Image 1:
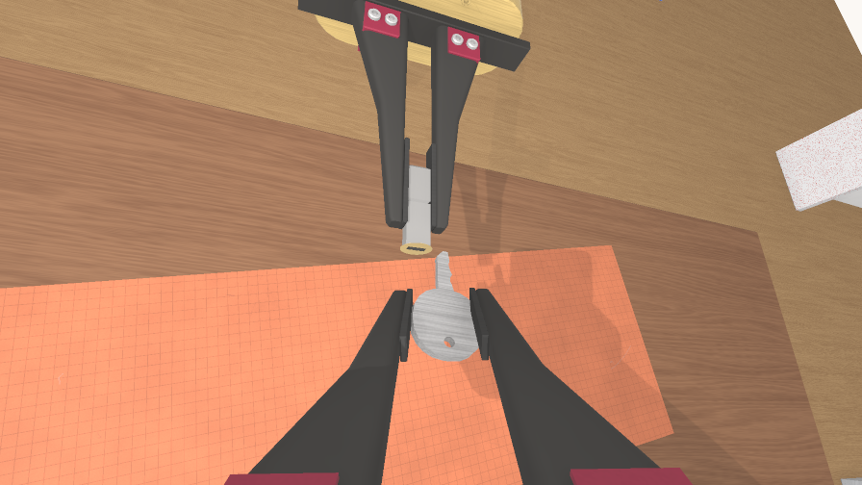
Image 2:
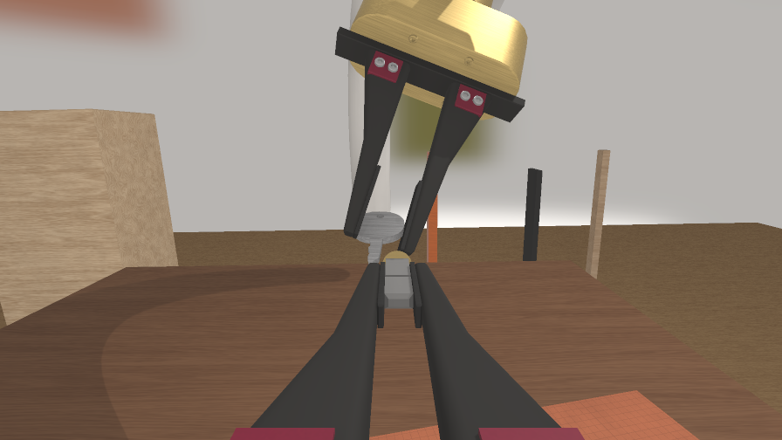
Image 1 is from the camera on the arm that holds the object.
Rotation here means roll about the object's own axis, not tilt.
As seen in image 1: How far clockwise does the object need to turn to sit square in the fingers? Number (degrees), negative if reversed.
-20
